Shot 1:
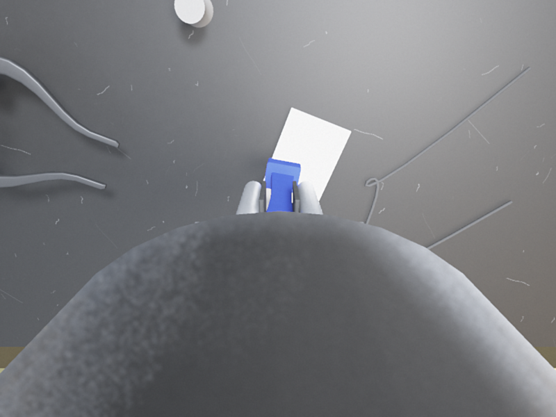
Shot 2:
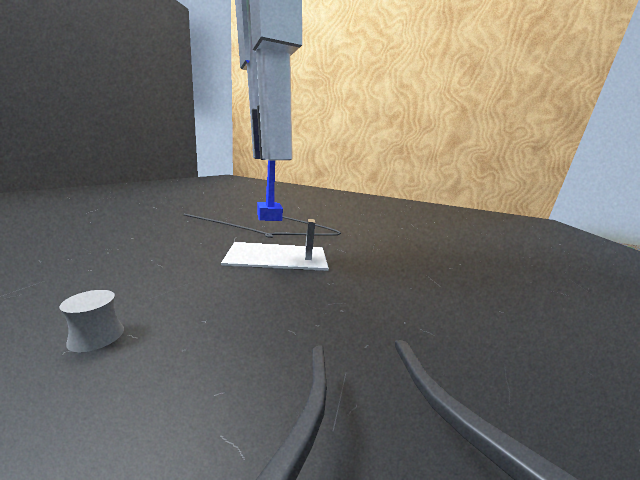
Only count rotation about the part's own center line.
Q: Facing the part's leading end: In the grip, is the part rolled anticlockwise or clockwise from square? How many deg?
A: 10° anticlockwise
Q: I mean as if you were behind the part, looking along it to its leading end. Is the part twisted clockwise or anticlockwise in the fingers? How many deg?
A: 10° clockwise
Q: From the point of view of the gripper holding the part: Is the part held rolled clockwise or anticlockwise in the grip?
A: clockwise
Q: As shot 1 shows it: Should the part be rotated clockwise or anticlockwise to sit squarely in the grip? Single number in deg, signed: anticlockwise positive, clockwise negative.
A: 10
